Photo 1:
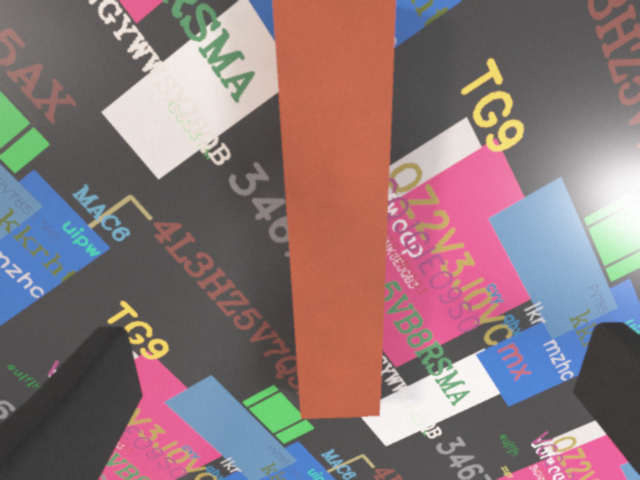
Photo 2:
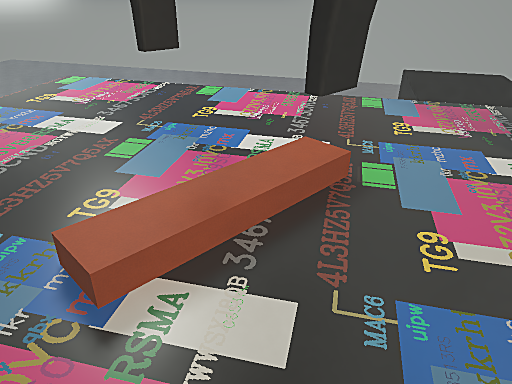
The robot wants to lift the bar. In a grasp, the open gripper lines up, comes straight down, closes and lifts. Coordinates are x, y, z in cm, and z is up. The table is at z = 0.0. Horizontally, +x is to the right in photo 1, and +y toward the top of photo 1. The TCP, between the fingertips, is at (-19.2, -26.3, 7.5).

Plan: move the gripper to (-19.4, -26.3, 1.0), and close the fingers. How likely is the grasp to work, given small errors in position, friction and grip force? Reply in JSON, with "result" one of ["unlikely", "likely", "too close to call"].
{"result": "likely"}

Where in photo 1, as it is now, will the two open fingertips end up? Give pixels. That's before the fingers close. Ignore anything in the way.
(199, 250) and (477, 248)

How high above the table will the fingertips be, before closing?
1.0 cm

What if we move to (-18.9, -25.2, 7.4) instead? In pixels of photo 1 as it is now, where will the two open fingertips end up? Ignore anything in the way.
(143, 327) and (607, 323)

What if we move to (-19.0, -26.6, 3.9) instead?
(190, 297) and (522, 294)

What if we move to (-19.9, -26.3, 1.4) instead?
(182, 254) and (467, 252)
